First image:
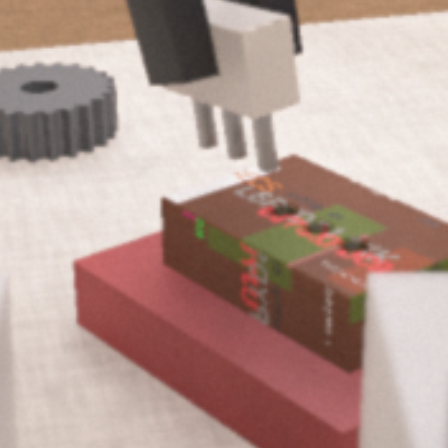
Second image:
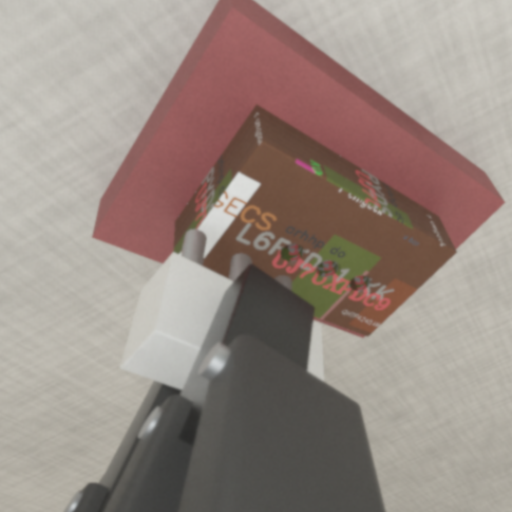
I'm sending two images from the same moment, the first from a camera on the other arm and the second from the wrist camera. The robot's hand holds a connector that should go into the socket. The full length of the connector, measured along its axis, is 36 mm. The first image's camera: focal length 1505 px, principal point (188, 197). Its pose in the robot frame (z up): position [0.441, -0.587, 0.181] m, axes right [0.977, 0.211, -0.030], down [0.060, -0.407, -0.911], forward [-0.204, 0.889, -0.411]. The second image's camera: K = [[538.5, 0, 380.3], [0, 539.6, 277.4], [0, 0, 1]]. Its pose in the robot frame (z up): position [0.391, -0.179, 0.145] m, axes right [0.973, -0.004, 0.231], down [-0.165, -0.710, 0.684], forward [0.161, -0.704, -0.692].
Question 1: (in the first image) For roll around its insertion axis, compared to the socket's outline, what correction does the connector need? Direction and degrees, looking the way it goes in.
Counterclockwise 2°
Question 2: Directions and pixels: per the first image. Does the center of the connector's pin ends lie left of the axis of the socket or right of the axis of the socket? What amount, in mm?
left, 18.3 mm
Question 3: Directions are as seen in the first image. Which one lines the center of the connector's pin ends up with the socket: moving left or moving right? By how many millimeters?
right, 18.3 mm
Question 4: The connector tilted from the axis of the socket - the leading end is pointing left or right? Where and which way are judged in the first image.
right
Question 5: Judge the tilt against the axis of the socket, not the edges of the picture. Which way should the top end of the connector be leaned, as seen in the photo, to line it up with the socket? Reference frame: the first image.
Right
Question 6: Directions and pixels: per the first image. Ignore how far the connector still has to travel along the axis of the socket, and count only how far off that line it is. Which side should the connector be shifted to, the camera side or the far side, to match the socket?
The camera side, 19.7 mm.
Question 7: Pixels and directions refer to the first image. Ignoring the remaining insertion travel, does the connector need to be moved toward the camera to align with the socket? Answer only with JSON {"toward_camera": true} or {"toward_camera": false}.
{"toward_camera": true}
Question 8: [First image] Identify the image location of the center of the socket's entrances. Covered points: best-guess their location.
(318, 226)
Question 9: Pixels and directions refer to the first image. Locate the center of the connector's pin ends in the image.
(237, 156)
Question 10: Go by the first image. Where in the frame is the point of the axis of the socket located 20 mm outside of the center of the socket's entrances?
(318, 144)
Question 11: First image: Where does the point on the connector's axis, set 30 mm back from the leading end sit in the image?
(220, 34)
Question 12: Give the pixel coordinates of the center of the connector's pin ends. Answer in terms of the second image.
(241, 260)
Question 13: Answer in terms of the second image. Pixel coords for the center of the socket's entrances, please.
(327, 270)
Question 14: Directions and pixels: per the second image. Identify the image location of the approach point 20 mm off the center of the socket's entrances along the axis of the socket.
(340, 323)
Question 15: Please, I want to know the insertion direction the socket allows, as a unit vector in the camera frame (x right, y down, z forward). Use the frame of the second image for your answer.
[-0.23, -0.68, 0.69]
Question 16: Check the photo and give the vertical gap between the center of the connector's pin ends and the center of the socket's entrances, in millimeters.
9.1 mm
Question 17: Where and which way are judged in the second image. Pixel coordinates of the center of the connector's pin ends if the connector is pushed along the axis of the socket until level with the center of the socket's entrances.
(239, 236)
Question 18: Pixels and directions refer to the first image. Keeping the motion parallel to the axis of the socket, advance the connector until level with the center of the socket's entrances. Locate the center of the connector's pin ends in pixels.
(238, 191)
